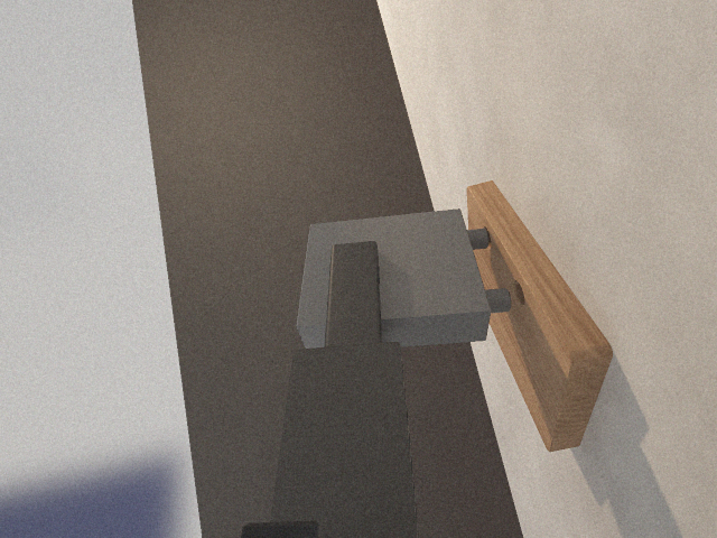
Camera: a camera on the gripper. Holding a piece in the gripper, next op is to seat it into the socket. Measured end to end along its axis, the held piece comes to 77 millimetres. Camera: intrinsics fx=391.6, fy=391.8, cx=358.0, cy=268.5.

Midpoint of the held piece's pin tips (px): (496, 266)
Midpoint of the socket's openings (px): (501, 263)
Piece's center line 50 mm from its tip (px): (372, 278)
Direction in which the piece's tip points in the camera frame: [0.99, -0.09, -0.09]
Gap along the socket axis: 3 mm
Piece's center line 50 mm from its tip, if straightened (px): (375, 295)
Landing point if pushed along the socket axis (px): (504, 264)

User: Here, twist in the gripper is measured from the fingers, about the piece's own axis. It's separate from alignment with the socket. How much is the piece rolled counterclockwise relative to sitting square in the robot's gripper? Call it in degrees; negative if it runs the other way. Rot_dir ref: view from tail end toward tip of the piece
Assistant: 0

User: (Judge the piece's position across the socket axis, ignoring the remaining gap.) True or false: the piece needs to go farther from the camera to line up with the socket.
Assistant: True

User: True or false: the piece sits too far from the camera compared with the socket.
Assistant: False

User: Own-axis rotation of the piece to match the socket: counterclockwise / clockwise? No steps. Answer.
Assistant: Counterclockwise

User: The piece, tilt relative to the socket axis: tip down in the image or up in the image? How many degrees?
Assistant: Down, 8 degrees

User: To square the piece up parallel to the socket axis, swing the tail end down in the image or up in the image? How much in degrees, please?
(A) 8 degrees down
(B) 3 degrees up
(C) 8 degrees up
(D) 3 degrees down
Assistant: A
